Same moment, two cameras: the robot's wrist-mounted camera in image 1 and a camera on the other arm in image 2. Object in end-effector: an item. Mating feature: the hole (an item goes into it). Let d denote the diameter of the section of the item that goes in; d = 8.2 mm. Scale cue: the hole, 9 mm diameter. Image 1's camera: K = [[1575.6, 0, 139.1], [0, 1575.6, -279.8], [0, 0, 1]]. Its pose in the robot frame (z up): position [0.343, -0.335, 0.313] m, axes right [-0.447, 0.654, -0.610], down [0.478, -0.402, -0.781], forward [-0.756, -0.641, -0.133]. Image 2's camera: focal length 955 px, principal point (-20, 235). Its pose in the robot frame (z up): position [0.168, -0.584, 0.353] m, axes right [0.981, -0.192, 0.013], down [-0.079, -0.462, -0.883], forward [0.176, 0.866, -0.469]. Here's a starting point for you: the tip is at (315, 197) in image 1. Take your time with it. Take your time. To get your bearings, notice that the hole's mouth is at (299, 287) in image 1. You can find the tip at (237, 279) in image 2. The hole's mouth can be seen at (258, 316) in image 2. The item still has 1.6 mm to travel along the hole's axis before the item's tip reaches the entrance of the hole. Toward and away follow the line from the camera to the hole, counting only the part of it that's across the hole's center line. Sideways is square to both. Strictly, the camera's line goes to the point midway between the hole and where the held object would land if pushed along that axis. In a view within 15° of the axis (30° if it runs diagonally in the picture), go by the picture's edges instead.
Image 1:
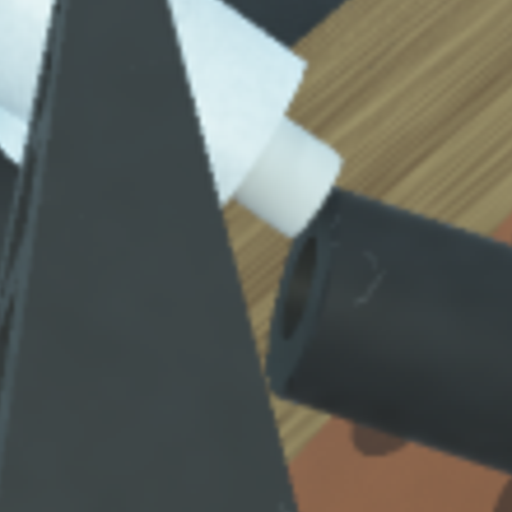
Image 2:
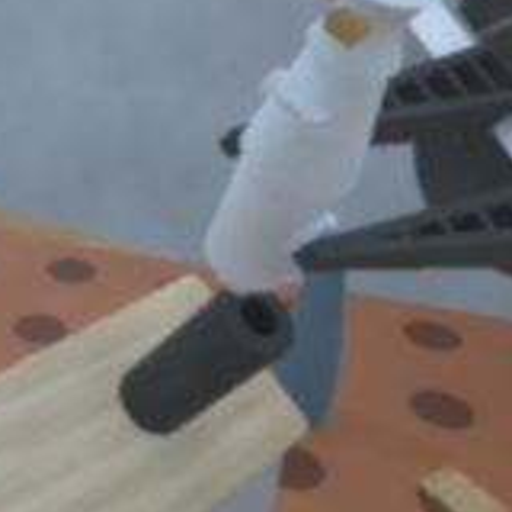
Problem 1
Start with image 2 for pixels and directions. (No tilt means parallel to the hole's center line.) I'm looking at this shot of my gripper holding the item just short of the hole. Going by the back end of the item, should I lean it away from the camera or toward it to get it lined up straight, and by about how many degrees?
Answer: Away from the camera, 7°
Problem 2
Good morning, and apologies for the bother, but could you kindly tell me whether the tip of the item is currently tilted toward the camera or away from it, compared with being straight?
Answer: Away
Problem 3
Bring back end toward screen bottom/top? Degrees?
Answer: Toward screen bottom, 15°
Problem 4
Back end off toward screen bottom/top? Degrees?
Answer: Toward screen top, 15°
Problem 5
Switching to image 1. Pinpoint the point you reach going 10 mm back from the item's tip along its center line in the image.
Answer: (219, 128)
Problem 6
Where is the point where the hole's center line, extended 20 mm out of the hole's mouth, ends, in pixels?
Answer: (81, 215)
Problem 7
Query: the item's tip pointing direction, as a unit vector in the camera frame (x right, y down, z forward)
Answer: [0.82, 0.57, -0.07]
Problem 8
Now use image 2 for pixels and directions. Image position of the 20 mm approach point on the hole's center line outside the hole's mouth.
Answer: (322, 267)
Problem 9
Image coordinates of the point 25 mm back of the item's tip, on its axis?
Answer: (280, 194)
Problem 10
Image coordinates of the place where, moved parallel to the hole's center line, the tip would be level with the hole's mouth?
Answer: (232, 282)
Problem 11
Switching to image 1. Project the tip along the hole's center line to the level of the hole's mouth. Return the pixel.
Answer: (332, 202)
